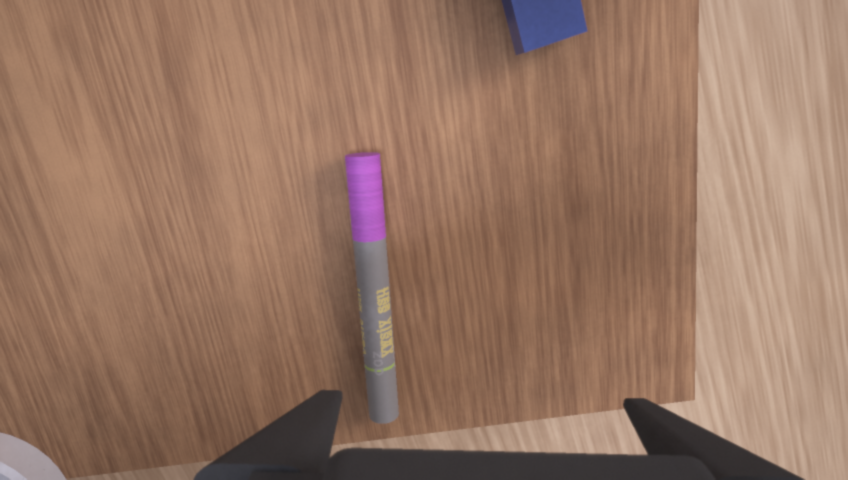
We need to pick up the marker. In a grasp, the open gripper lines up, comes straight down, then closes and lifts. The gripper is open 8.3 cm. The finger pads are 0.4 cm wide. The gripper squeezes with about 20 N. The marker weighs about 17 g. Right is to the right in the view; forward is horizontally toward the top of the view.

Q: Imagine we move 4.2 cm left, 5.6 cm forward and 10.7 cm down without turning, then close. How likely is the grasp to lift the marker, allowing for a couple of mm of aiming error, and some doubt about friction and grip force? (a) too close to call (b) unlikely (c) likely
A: a

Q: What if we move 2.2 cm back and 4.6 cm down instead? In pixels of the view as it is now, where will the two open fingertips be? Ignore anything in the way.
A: (361, 377) and (573, 383)

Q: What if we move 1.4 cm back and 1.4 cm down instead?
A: (350, 408) and (602, 414)

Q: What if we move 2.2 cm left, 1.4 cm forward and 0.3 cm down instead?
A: (266, 348) and (549, 356)

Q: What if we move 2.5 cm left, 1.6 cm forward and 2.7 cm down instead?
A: (275, 306) and (523, 313)
